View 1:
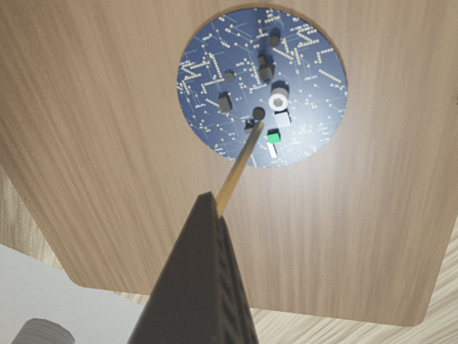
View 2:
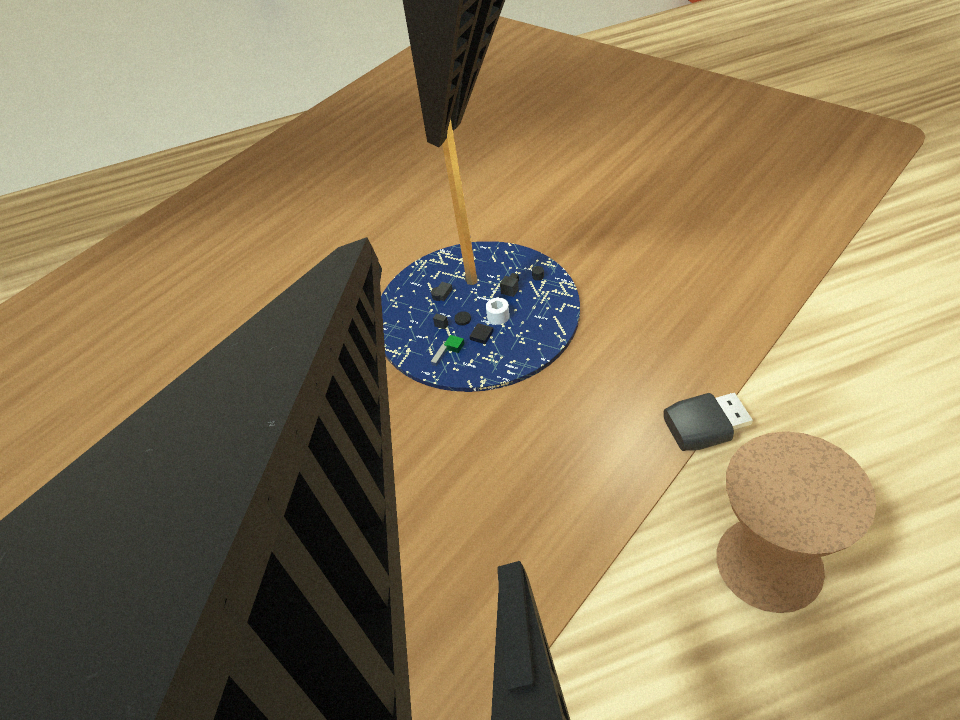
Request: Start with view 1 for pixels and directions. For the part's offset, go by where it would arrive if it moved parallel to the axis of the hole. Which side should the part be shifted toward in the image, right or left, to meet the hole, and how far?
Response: Right, 5.8 mm

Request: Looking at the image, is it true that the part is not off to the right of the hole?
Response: Yes

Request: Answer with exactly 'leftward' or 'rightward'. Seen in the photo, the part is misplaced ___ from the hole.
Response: leftward

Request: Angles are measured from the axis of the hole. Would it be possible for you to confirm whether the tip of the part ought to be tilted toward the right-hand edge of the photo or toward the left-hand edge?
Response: It ought to be tilted toward the left-hand edge.

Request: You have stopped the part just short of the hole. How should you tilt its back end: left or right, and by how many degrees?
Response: Right, 5.2°

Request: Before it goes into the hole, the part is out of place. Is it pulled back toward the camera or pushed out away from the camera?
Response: Pushed out

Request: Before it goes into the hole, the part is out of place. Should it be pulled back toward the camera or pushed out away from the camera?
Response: Pulled back
